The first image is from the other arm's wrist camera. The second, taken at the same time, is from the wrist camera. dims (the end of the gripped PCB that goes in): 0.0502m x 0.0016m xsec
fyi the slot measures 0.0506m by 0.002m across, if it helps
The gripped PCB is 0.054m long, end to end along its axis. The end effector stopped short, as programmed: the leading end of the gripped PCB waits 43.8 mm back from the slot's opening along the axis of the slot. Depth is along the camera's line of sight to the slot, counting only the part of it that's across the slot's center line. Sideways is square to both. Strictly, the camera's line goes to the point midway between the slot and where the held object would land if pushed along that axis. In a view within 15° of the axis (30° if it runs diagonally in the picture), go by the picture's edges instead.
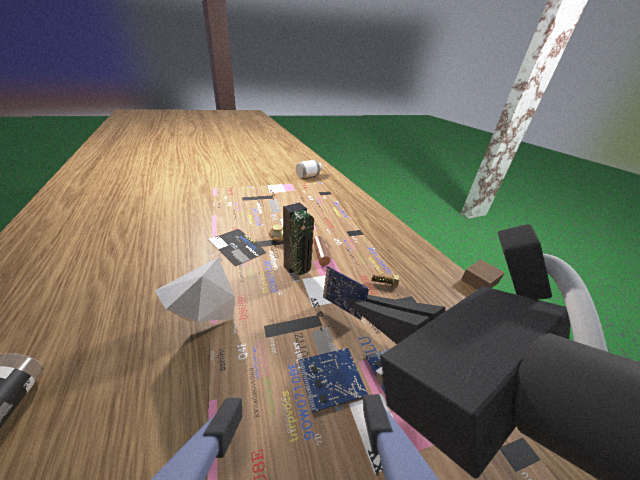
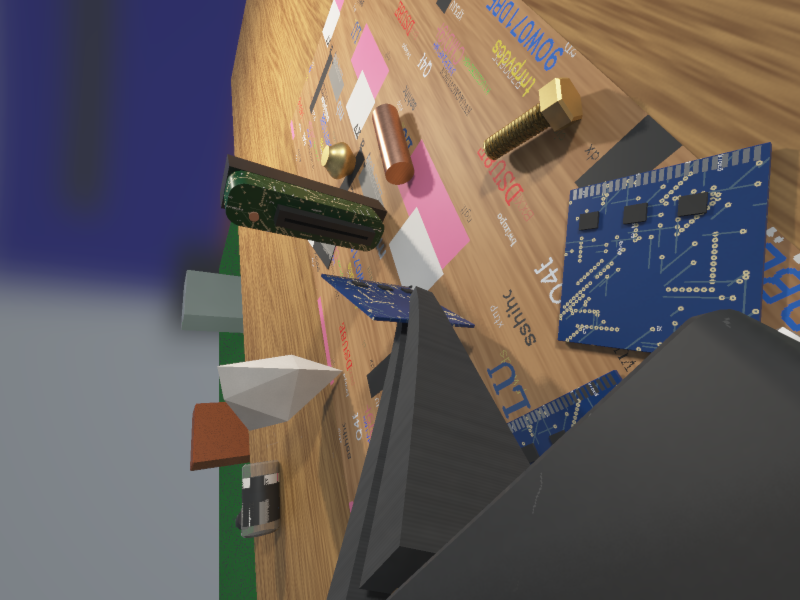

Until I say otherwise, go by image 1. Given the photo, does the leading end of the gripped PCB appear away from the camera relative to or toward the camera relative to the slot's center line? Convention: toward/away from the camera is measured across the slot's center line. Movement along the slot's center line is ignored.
away
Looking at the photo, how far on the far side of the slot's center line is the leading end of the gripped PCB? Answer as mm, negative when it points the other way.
+6.4
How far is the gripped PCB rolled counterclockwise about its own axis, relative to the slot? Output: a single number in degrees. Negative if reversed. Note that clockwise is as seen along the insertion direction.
0
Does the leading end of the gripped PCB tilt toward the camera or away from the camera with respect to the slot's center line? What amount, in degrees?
toward, 12 deg
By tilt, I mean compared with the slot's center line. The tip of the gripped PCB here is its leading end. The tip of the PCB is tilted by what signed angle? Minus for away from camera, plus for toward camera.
+12°
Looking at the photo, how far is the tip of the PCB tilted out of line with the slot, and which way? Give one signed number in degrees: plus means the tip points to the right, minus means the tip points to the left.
-15°
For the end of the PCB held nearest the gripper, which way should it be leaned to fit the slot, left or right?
left
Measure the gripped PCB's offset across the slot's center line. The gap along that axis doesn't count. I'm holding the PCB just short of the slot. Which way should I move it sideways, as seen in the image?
Right.
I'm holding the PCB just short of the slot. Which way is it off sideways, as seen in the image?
Left.
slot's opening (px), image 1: [308, 254]
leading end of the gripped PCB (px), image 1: [324, 282]
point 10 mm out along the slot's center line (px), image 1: [312, 259]
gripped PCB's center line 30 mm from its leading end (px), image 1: [346, 294]
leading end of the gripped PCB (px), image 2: [367, 281]
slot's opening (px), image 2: [329, 229]
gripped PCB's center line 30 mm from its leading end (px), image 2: [397, 301]
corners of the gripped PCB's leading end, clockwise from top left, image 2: [322, 273], [406, 286], [405, 289], [321, 276]
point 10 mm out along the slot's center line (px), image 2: [333, 238]
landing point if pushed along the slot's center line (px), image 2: [343, 238]
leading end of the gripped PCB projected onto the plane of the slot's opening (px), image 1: [305, 262]
